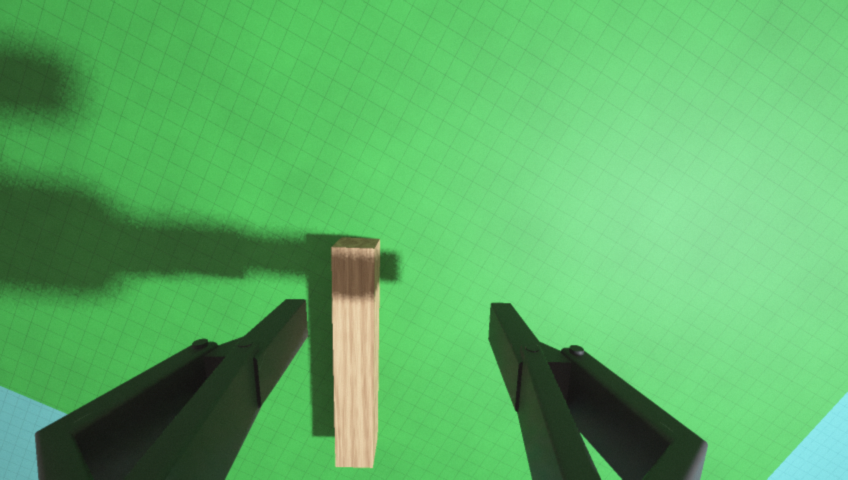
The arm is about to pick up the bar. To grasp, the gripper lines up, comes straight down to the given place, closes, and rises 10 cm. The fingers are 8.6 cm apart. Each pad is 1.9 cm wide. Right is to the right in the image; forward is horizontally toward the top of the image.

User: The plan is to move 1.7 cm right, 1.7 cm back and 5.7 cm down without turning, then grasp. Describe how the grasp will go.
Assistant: A finger hits the bar on the way in.

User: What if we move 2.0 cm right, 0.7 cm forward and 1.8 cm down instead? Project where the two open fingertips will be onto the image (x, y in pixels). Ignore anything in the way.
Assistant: [355, 291] and [521, 294]

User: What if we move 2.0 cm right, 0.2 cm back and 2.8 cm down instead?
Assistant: [359, 300] and [515, 303]

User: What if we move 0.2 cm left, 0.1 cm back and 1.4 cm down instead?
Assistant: [311, 308] and [480, 311]

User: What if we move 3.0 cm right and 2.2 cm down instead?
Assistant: [376, 300] and [538, 303]

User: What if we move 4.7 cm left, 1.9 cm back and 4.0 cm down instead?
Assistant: [251, 318] and [396, 321]

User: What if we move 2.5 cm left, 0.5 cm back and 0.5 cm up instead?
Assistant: [249, 332] and [436, 335]
